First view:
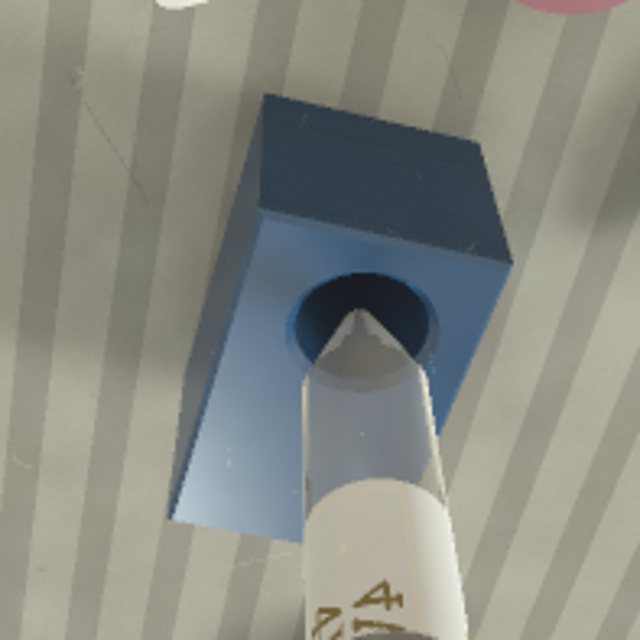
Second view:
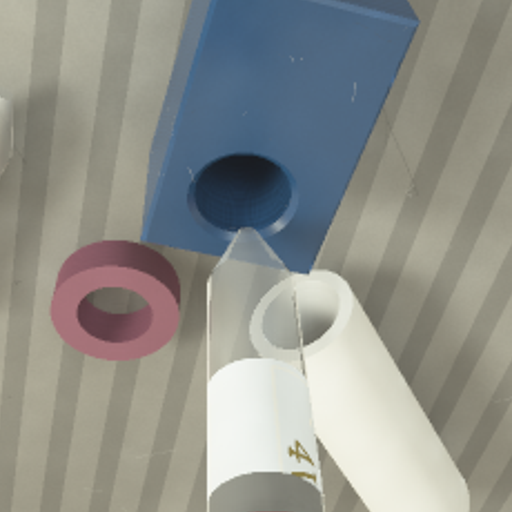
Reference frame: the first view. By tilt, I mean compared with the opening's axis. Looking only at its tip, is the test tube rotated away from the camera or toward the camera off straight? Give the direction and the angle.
Away from the camera, 2°
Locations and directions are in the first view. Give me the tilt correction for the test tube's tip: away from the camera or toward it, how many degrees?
Toward the camera, 2°
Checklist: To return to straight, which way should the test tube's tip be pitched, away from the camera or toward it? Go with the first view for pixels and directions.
The tip should be pitched 2° toward the camera.
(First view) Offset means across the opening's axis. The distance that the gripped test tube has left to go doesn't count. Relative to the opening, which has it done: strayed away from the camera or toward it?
toward
